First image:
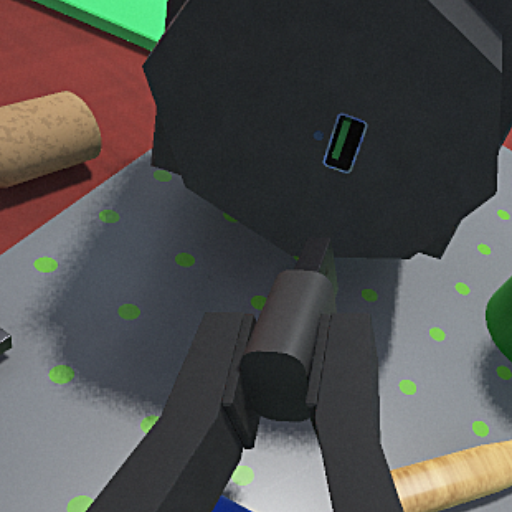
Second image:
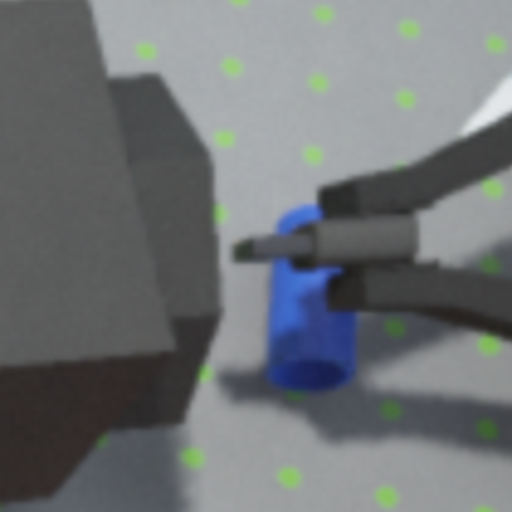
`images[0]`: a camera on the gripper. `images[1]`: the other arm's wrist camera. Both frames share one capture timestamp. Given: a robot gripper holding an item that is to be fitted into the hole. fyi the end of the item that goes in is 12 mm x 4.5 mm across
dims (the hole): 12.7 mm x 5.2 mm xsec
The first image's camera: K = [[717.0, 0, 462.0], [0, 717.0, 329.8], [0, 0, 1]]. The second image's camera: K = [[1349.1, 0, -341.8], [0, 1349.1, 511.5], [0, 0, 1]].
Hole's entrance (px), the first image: (344, 144)
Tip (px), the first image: (323, 263)
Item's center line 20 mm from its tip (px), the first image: (297, 334)
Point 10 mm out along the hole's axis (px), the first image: (337, 174)
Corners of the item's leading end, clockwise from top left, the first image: (306, 236), (331, 237), (338, 289), (315, 287)
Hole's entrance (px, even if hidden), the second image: (136, 249)
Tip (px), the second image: (241, 250)
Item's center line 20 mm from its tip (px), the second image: (340, 244)
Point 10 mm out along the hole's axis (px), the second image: (185, 244)
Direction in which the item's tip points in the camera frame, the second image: [-1.00, 0.05, 0.08]
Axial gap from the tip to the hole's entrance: 25.9 mm
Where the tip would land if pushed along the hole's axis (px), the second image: (121, 261)
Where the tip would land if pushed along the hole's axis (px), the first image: (343, 178)
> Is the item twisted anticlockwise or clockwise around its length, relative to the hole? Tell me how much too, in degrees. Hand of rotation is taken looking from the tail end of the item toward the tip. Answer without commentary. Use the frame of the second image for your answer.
Anticlockwise, 23°
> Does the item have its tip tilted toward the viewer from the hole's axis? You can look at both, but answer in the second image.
No
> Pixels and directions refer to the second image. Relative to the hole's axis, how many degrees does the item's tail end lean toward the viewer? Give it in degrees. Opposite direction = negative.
7
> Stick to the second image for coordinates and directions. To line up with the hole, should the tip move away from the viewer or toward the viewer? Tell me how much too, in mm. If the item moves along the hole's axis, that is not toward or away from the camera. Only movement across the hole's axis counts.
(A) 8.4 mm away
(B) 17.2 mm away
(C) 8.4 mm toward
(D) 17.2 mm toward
C
